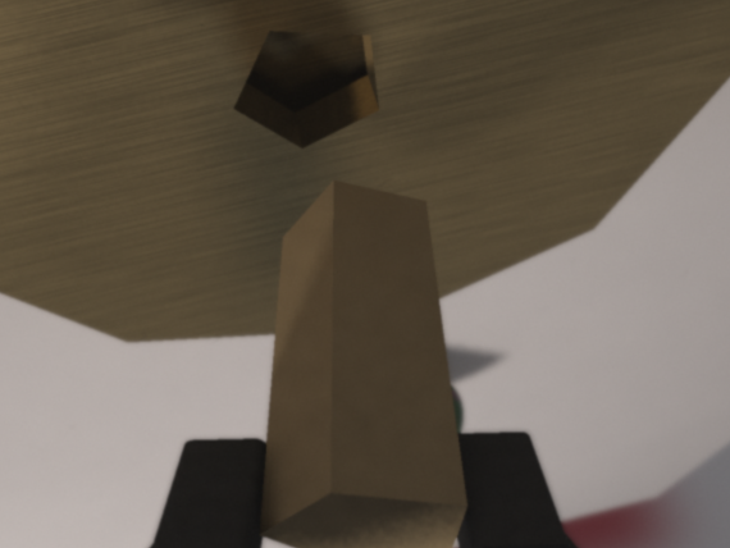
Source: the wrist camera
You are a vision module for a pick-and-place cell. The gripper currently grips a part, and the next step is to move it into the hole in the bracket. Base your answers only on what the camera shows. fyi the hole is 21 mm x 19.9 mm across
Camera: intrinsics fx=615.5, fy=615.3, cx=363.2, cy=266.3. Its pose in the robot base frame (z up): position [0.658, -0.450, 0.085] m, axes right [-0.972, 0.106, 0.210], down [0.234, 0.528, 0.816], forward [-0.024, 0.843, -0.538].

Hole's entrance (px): (311, 90)
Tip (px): (360, 235)
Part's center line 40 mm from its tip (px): (369, 530)
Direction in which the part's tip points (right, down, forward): [-0.03, -0.75, 0.66]
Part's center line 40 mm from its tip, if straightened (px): (438, 534)
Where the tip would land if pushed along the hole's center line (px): (338, 152)
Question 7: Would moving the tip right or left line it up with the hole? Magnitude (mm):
Left, 1.5 mm
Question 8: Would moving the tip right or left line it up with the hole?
Left
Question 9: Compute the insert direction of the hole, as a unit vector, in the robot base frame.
[0.00, 0.00, -1.00]
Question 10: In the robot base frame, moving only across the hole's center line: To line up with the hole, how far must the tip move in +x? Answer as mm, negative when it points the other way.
1.9
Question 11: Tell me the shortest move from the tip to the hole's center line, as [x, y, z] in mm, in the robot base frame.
[1.9, -13.1, 0.0]
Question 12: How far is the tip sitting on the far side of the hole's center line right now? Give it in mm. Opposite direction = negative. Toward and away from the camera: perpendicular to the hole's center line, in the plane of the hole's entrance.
13.1
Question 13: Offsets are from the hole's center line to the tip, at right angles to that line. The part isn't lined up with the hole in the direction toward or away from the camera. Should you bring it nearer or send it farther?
Nearer
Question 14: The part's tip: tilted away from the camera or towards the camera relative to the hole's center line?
Away
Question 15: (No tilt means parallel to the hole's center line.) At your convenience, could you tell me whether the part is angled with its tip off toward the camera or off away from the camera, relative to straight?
Away
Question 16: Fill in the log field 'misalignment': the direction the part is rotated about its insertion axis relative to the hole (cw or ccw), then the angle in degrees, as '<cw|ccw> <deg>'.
cw 7
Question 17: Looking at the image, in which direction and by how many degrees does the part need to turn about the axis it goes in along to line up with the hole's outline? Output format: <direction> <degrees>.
counterclockwise 7
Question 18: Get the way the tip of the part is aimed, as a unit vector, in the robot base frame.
[-0.17, 0.15, -0.97]
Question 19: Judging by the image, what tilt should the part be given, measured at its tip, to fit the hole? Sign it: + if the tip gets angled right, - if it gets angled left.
-9°
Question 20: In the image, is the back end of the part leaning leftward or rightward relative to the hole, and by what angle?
Leftward, 9°
